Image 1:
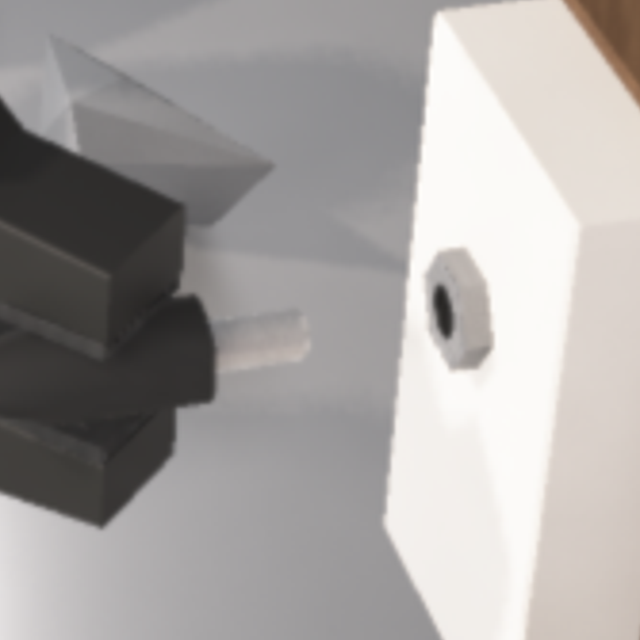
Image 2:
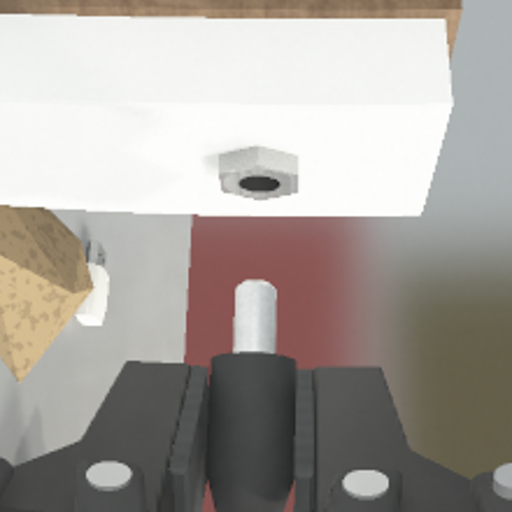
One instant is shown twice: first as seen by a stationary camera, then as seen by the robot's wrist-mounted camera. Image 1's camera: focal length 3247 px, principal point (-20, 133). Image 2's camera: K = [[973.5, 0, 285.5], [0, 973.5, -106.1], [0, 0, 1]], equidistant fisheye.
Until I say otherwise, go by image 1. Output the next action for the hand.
It's lined up and straight, so slide it straight in.
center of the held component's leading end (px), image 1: (304, 332)
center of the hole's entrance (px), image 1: (443, 311)
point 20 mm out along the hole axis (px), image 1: (258, 339)
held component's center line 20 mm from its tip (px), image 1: (115, 361)
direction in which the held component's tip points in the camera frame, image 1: [0.97, -0.13, 0.19]
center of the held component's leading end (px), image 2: (256, 284)
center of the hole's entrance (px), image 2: (259, 183)
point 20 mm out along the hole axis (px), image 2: (255, 318)
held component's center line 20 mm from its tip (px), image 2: (251, 427)
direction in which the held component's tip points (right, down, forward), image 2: [0.02, -0.76, 0.65]
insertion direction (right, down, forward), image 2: [0.02, -0.76, 0.65]
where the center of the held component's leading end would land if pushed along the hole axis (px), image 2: (259, 184)
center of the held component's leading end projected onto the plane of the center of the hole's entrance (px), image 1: (444, 311)
